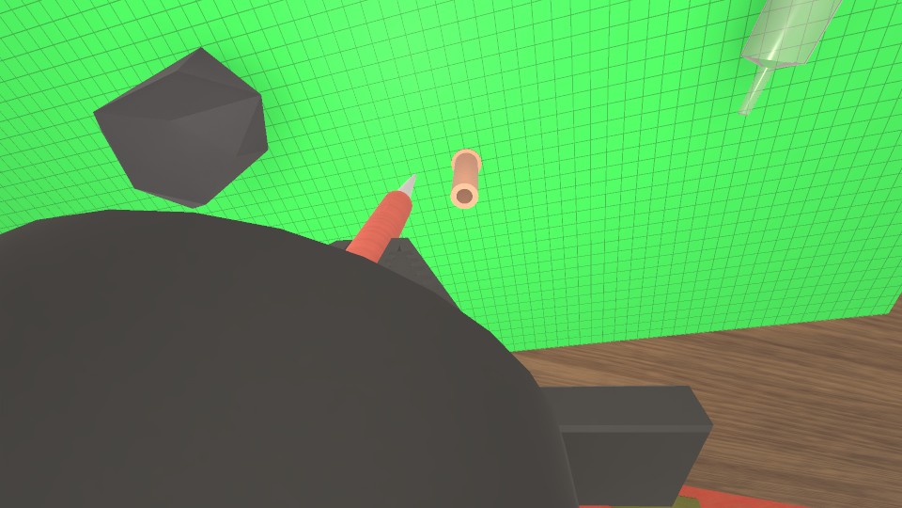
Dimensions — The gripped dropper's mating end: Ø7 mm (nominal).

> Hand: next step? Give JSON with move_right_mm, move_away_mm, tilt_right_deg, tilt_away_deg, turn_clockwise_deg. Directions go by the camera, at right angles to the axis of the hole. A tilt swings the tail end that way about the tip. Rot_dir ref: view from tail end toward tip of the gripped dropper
{"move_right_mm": 24.3, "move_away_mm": 5.2, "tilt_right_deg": 1, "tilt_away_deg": 8, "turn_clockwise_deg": 0}
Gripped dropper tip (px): [415, 175]
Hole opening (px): [464, 196]
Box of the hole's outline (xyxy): [456, 188, 472, 203]
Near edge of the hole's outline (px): [466, 189]
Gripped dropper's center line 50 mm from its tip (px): [393, 211]
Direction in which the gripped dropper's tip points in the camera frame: [0.05, -0.44, 0.90]
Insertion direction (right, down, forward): [0.06, -0.56, 0.83]
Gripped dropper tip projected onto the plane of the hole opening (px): [415, 175]
